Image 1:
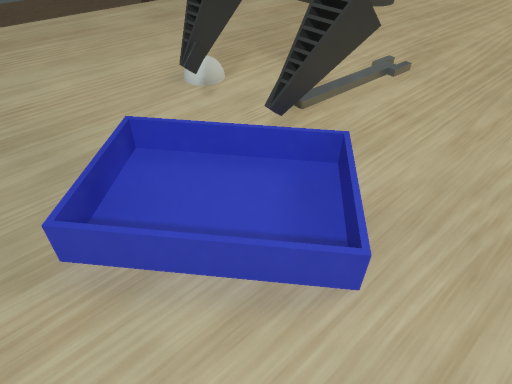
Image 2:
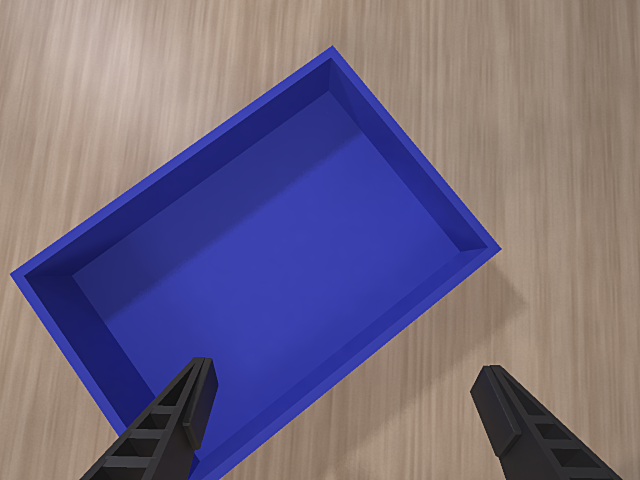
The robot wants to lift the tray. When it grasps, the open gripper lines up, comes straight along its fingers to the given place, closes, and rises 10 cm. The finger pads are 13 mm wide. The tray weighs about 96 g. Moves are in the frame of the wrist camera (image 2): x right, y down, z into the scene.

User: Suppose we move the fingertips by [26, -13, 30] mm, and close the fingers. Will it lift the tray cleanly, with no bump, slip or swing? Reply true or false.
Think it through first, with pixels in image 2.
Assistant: Open fingertips: [308, 306] and [503, 312]
Their height above the table: 30 mm
Way in: clear.
The fingers overlap it by 2 mm from their tips.
They meet a corner or a slope.
That's too steep for friction to hold.
Answer: false

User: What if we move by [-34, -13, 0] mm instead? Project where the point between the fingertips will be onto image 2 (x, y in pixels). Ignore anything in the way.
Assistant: [228, 330]
